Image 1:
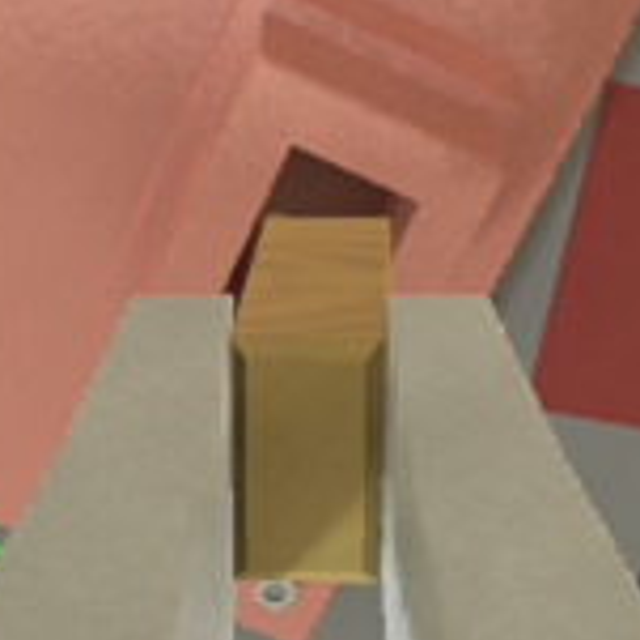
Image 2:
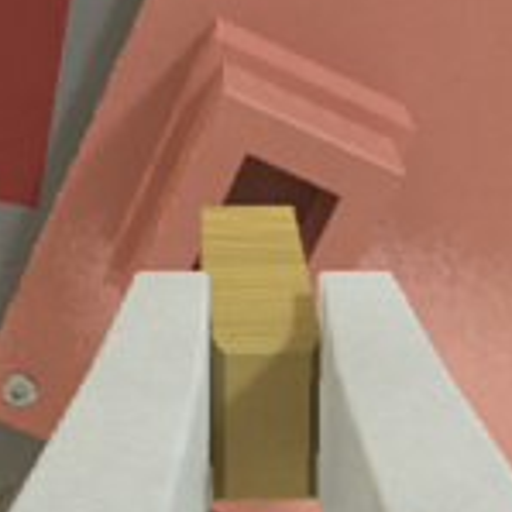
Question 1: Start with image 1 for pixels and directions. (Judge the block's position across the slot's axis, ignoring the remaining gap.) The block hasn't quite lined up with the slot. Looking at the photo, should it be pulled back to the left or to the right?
It should be pulled back to the left.
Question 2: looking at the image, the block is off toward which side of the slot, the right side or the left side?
the right side
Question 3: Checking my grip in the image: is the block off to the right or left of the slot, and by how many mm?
Right, 1.4 mm
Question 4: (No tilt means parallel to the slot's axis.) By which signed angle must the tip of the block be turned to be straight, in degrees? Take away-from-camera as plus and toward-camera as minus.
-5°
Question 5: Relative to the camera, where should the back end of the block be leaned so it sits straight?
Away from the camera
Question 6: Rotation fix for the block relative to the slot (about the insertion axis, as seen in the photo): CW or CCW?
CW
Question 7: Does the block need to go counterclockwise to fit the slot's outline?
No
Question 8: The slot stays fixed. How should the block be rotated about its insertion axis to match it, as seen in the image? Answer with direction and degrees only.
clockwise 25 degrees
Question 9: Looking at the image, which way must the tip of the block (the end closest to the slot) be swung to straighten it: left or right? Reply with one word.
left
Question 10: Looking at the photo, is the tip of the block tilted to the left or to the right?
To the right.
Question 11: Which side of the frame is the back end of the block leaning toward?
Left
